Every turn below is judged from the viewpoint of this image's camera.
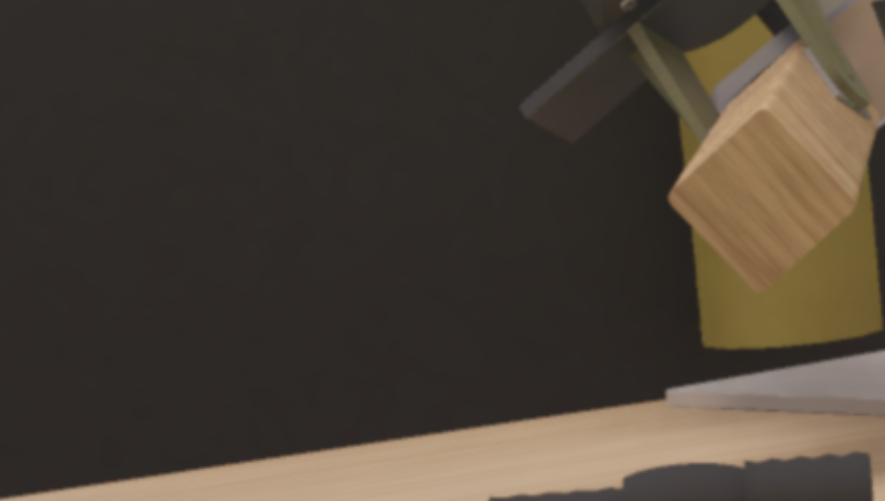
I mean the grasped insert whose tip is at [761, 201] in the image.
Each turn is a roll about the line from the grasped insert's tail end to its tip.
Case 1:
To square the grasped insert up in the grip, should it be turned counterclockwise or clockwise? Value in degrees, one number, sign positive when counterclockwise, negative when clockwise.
-2

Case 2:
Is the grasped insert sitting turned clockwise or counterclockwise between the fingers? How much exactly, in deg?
2 deg counterclockwise
